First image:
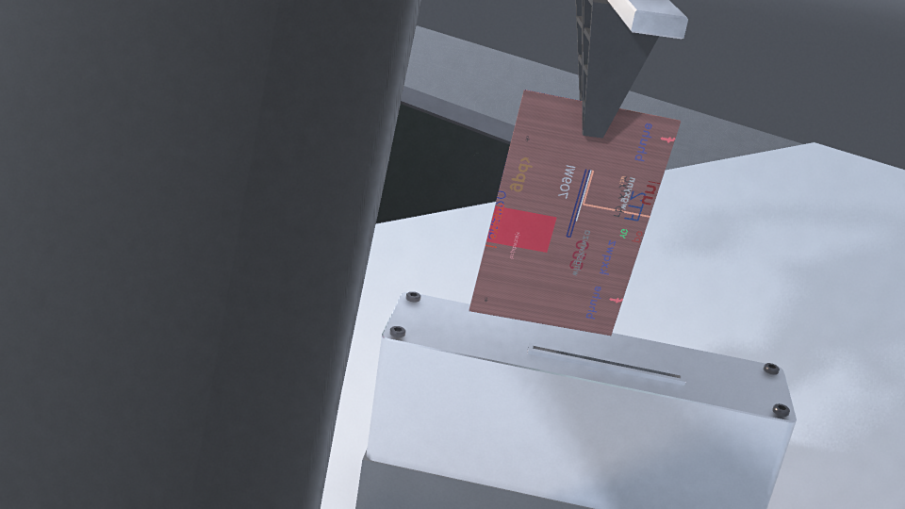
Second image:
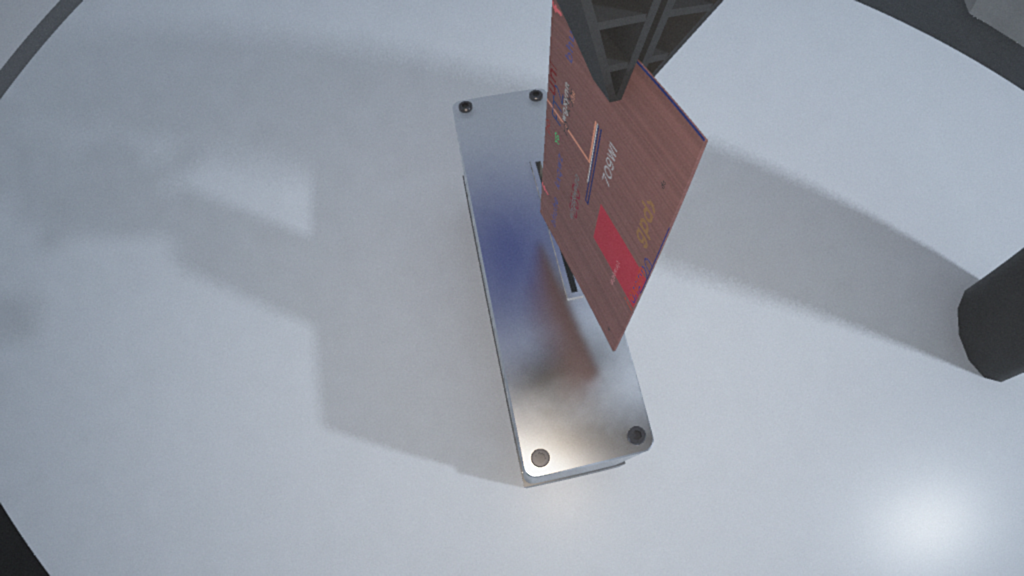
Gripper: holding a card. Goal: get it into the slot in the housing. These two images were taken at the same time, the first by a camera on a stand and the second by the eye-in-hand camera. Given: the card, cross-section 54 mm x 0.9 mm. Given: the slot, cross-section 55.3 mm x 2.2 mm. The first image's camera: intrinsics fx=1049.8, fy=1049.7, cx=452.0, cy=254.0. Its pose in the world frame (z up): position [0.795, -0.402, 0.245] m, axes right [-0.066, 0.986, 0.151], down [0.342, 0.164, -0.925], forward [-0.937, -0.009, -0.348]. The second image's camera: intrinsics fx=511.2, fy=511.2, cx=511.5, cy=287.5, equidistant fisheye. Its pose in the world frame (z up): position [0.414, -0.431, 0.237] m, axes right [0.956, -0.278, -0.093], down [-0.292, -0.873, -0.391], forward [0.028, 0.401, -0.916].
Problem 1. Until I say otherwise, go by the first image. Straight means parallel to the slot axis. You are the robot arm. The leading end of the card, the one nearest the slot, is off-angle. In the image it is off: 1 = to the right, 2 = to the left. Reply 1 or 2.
2
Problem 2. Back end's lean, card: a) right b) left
a
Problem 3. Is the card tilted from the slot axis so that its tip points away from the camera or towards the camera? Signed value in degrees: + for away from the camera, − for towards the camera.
1.5
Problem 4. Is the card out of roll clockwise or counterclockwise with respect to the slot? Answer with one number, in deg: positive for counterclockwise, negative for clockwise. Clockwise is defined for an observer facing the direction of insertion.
10.5
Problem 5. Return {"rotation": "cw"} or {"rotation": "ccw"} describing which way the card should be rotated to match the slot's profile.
{"rotation": "cw"}
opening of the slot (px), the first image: [606, 361]
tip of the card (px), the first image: [540, 323]
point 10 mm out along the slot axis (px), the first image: [612, 338]
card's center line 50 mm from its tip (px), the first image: [575, 202]
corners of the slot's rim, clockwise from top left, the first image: [533, 345], [680, 375], [680, 378], [533, 348]
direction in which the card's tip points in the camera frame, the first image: [-0.20, 0.87, 0.45]
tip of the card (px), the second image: [575, 276]
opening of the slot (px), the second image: [555, 221]
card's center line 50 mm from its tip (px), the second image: [596, 169]
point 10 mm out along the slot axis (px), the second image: [556, 206]
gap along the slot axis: 10.1 mm
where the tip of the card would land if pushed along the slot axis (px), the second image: [572, 289]
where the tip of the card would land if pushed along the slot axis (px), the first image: [535, 347]
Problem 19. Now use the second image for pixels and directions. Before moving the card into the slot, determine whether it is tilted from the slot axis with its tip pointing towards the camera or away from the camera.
towards
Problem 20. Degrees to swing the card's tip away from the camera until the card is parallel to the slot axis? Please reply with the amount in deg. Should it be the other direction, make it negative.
4.4
